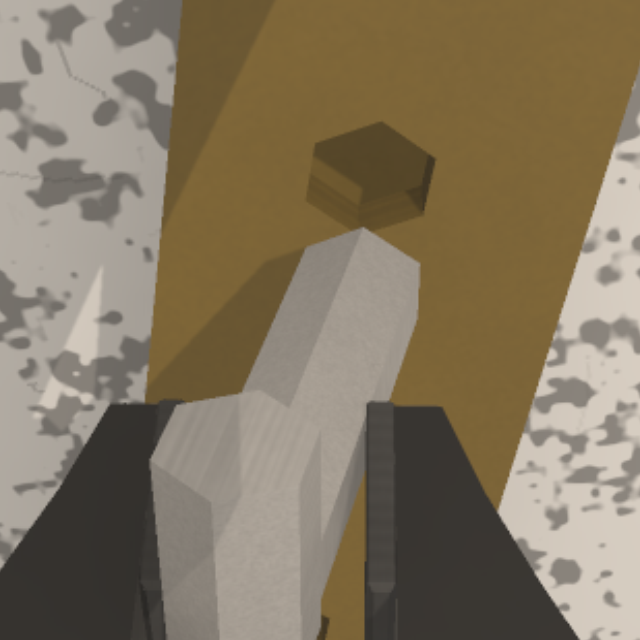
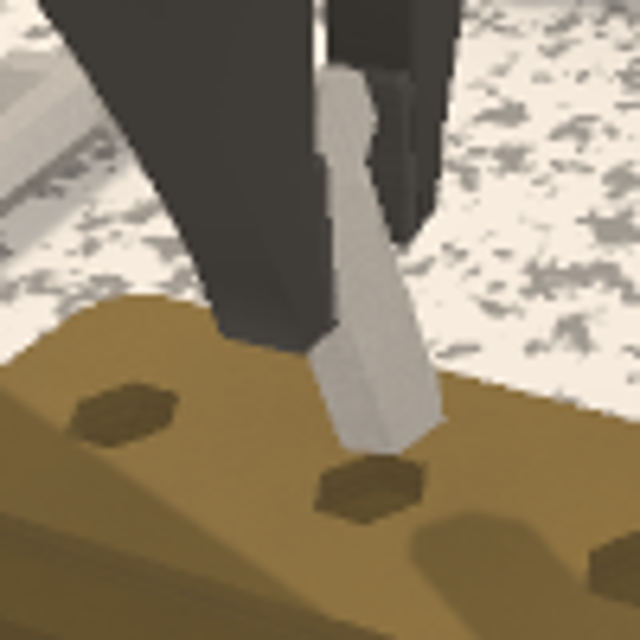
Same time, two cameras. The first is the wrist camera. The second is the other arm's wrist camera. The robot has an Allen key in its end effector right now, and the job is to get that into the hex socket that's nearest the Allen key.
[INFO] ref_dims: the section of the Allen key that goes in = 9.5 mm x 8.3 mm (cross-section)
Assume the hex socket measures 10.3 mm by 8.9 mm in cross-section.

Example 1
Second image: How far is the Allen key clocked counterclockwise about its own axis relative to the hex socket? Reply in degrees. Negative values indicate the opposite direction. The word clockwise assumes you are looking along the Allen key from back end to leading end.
9
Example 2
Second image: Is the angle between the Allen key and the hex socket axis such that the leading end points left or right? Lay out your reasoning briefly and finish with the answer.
Leading end at (392, 418)
10 mm back along its center line: (362, 332)
If it were straight, that would be at (381, 314)
The difference has a component of 21.0 px left
At about 12.87 px/mm, that's 21.0 / 12.87 = 1.6 mm
Its back end leans asin(1.6 / 10) = 9° that way, so its leading end points right
=> Right
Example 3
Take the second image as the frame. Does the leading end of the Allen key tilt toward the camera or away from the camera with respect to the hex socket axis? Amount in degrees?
10 deg away
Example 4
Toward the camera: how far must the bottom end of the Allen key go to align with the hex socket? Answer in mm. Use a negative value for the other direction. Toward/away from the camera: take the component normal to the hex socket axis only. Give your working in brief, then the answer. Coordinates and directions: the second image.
The second image: leading end at (392, 418), hex socket at (370, 487)
The first image: leading end at (364, 278), hex socket at (370, 180)
Let g be the gap along the axis, d the offset away from the second image's camera, and s the offset to the right in the second image
s ≈ 2.4 mm
In the second image it looks 5.1 mm out along the axis: 0.82 g + 0.58 d = 5.1
In the first image it looks -0.6 mm across the axis (right is positive): 0.87 d + 0.49 s = -0.6
Solving: g = 7.7 mm, d = -2.0 mm
=> -2.0
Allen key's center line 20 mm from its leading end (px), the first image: (294, 456)
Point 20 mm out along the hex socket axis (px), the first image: (373, 358)
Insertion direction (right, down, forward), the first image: [0.00, -0.73, 0.69]
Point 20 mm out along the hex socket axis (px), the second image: (346, 282)
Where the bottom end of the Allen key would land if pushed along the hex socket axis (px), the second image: (401, 496)
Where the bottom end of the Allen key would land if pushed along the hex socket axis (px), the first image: (363, 214)
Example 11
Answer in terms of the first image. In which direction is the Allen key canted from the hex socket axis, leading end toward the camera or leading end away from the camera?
Away
